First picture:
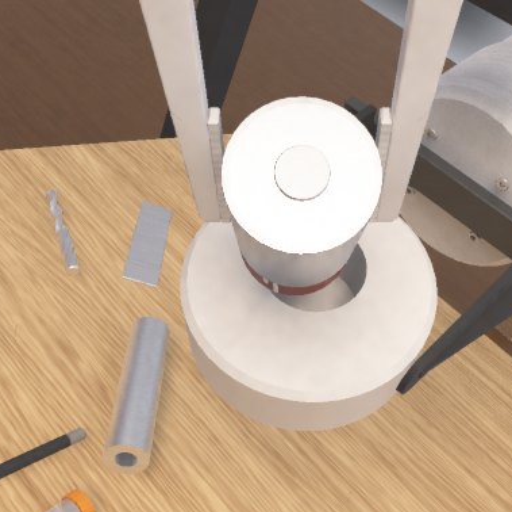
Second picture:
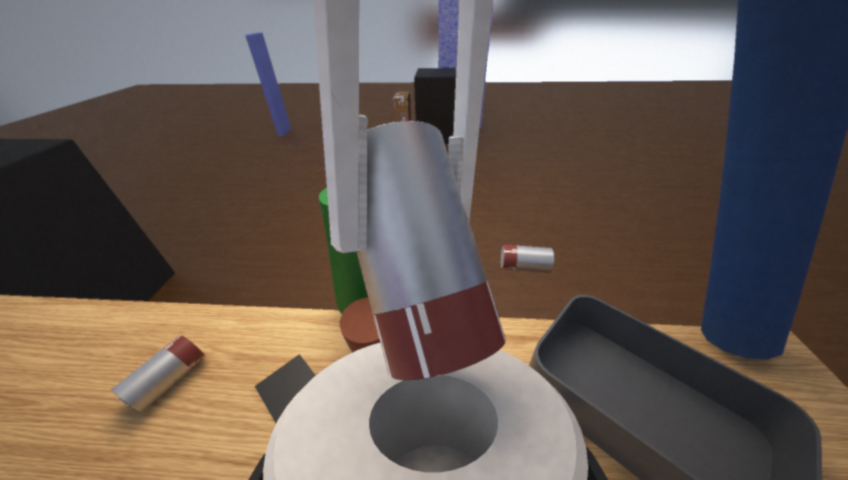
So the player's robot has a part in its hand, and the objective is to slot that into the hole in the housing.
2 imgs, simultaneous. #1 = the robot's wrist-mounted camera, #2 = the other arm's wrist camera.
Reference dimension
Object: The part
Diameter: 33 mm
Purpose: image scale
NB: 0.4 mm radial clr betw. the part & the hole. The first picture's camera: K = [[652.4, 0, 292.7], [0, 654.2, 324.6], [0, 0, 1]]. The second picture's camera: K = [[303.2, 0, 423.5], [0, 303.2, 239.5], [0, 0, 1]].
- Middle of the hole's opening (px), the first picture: (313, 265)
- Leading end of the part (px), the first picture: (295, 240)
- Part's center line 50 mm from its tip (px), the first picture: (300, 190)
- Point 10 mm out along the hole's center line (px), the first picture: (316, 246)
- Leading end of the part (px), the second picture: (447, 355)
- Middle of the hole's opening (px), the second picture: (433, 413)
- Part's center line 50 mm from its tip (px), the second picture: (398, 186)
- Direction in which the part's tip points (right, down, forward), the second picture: [0.28, 0.95, -0.13]
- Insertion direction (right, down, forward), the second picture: [0.03, 0.98, 0.18]
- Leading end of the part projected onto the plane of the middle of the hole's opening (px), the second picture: (448, 400)
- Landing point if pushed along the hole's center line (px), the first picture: (292, 265)
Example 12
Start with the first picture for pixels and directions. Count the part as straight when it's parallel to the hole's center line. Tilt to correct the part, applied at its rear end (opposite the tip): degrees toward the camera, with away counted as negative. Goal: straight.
-23°
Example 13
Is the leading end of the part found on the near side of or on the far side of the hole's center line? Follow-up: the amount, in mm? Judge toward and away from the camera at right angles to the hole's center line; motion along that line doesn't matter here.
Near side, 1.2 mm
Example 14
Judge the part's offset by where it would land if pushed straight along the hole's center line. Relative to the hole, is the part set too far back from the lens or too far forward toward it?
Too far forward toward the lens, 1.2 mm.
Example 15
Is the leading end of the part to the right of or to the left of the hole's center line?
Left
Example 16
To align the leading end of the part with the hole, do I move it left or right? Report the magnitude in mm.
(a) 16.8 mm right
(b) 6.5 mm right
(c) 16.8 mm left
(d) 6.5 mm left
b
